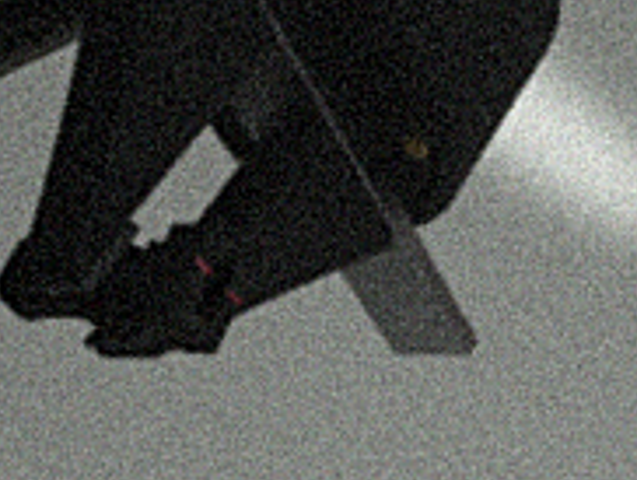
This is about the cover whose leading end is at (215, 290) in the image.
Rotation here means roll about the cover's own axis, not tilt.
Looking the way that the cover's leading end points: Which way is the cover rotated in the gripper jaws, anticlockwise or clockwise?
clockwise
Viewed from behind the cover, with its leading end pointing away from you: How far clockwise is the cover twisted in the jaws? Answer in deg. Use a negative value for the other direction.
10
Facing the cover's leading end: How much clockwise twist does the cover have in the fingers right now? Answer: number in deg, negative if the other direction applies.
-10
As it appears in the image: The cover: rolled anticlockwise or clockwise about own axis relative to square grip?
anticlockwise
